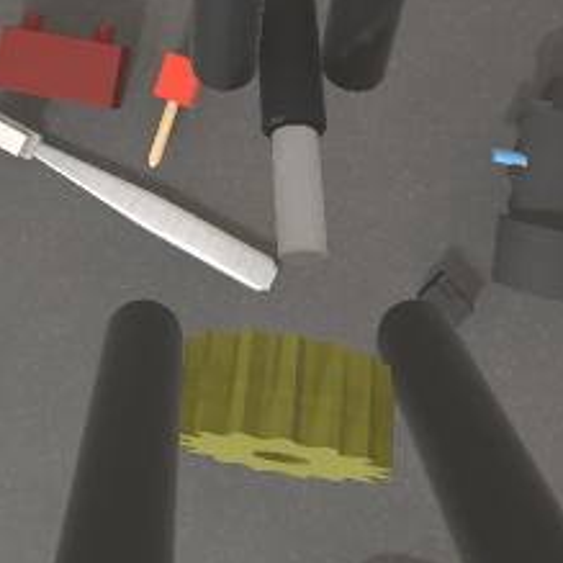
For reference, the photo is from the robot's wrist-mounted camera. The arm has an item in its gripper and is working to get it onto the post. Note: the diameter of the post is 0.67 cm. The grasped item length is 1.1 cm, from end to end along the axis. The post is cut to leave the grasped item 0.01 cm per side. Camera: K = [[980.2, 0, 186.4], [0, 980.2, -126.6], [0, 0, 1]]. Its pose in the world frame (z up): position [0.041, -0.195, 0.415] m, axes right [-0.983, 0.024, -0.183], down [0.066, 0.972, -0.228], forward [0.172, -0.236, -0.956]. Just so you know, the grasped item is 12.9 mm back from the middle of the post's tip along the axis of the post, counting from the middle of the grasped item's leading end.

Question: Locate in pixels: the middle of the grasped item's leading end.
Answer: [288, 359]
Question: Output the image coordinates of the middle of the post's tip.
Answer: [302, 258]
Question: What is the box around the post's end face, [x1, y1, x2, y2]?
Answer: [281, 251, 324, 264]
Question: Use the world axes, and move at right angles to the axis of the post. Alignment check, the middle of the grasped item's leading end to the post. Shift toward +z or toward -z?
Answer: -z
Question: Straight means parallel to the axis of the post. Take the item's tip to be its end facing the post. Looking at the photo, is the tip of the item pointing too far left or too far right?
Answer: It's pointing too far right.
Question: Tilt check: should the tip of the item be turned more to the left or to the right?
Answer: left
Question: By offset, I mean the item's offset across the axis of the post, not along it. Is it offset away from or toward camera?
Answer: Toward
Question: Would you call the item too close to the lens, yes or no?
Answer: Yes
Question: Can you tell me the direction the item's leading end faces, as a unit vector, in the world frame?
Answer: [-0.09, -0.90, -0.43]
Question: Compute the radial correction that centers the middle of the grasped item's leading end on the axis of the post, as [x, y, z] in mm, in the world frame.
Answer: [-2.5, 0.7, -1.8]
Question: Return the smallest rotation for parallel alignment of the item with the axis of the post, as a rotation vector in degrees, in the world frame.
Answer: [-1, -4, 8]
